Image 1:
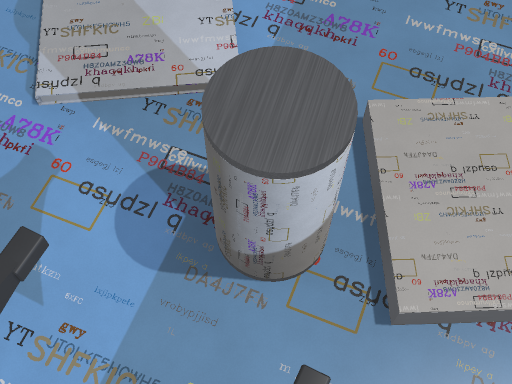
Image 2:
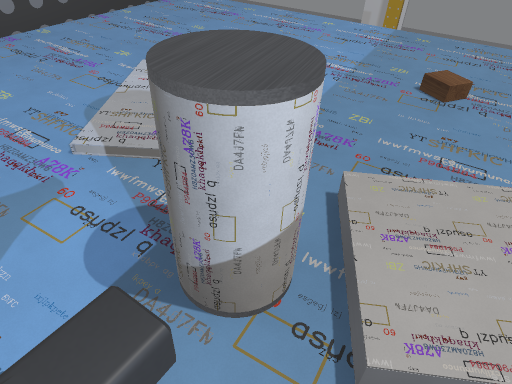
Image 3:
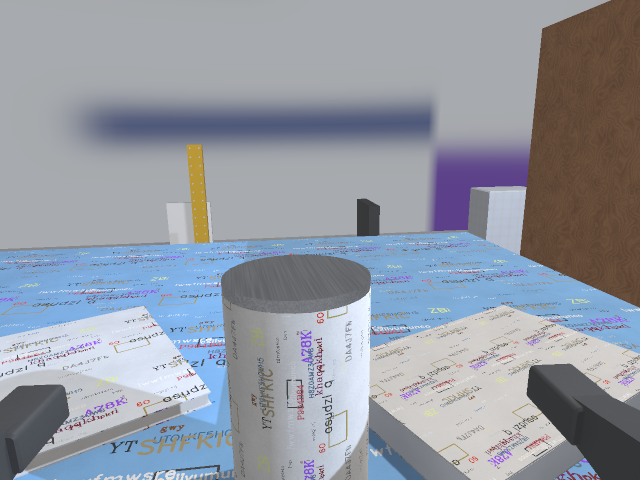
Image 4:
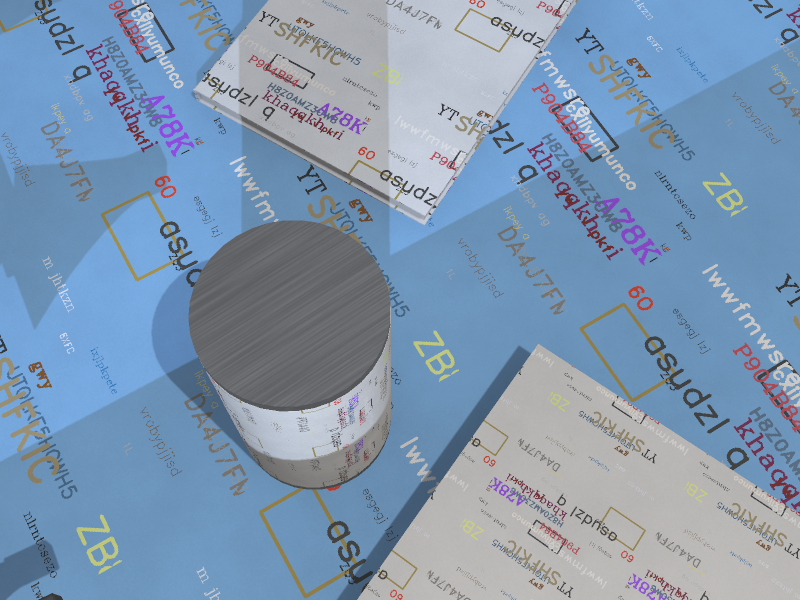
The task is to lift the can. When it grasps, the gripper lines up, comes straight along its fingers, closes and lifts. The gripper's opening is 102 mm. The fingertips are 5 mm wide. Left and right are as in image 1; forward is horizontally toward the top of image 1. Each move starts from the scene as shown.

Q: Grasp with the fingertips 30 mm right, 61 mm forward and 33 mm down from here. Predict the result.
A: It slips out as the fingers close.

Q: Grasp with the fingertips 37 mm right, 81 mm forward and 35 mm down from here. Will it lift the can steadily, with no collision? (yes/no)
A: yes

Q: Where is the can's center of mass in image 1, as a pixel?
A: (274, 178)

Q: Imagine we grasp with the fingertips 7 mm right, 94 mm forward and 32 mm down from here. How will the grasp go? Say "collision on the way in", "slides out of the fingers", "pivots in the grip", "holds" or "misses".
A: collision on the way in

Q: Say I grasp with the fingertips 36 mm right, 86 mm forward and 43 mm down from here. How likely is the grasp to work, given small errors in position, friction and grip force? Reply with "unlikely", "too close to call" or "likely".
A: likely

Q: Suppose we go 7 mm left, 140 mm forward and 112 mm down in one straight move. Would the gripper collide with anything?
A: Yes.

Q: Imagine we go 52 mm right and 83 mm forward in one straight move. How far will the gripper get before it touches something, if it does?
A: All the way
